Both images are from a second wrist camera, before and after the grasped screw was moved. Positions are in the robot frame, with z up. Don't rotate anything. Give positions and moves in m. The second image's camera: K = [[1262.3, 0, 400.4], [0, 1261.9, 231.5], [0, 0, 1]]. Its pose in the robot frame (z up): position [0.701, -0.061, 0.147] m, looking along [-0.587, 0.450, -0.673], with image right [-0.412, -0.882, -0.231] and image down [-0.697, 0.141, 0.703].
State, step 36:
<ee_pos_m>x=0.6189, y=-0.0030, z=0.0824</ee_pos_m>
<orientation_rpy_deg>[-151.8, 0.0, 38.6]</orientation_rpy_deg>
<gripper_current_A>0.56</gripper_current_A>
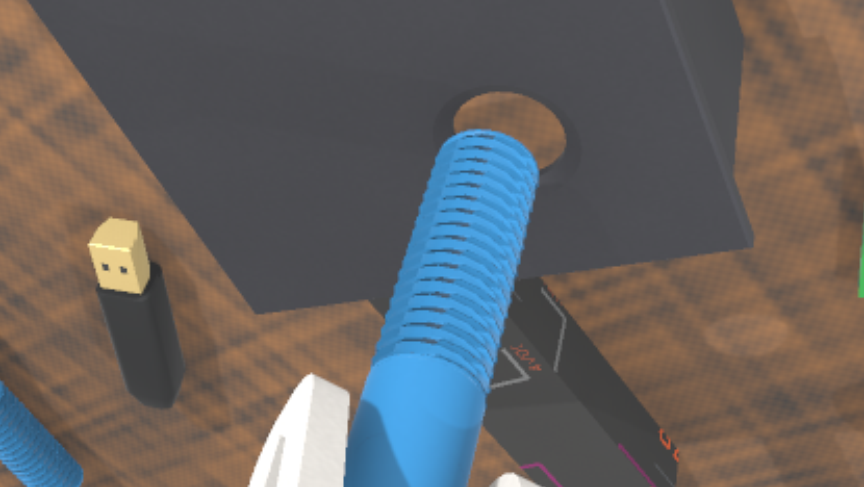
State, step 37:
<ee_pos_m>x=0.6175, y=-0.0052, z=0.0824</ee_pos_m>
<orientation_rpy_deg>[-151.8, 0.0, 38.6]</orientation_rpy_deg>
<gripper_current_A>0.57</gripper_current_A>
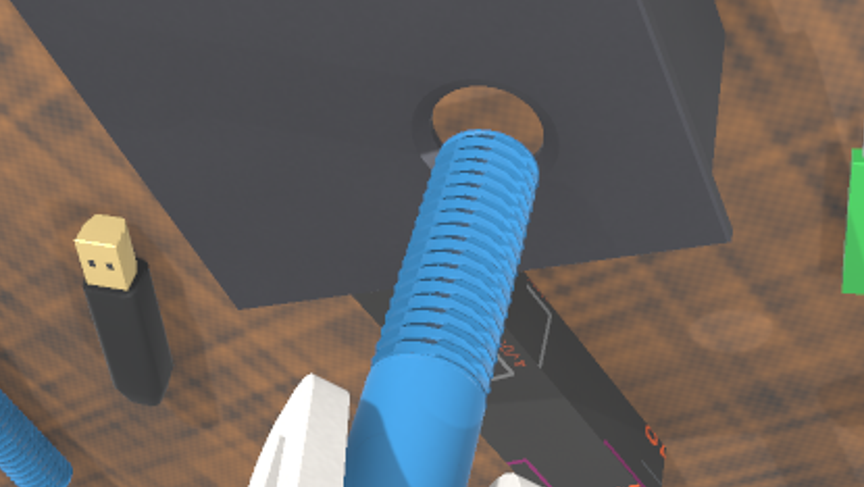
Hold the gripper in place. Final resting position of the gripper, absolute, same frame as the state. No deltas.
x=0.6175, y=-0.0052, z=0.0824

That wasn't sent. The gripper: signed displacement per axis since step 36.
x=-0.0014, y=-0.0022, z=0.0000

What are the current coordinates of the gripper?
x=0.6175, y=-0.0052, z=0.0824
